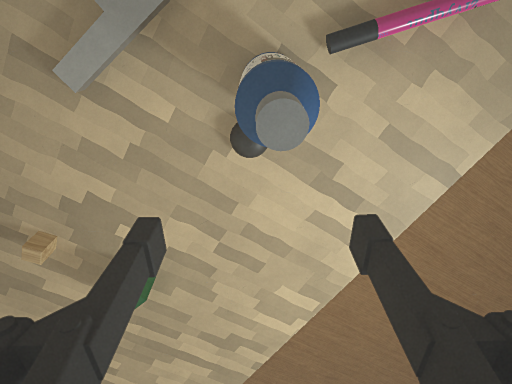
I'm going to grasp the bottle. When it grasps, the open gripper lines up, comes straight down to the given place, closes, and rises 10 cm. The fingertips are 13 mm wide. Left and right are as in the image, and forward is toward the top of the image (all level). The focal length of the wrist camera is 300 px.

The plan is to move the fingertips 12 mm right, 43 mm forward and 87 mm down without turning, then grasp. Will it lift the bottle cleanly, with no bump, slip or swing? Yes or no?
No
